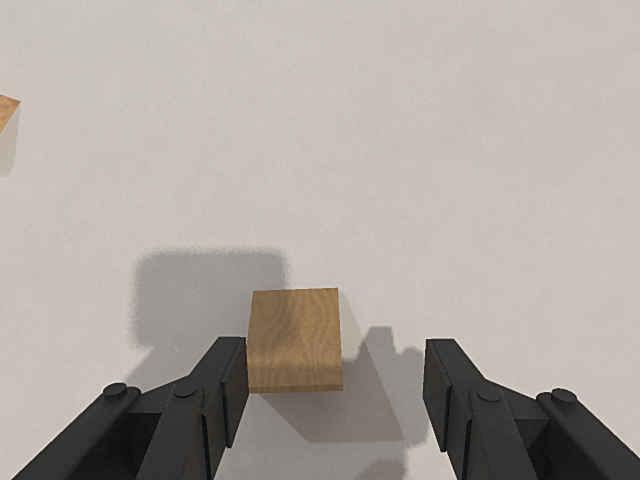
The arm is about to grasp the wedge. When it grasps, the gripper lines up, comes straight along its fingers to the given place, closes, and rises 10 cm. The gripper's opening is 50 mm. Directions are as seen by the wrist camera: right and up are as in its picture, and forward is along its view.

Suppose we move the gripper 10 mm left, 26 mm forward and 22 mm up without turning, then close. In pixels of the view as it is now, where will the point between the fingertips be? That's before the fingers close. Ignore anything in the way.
[303, 280]

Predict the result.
The fingers miss it, and close on air.

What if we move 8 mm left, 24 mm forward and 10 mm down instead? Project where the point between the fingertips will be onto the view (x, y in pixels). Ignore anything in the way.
[308, 374]

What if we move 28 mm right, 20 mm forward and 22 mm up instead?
[417, 281]

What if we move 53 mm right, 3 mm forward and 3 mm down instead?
[517, 373]
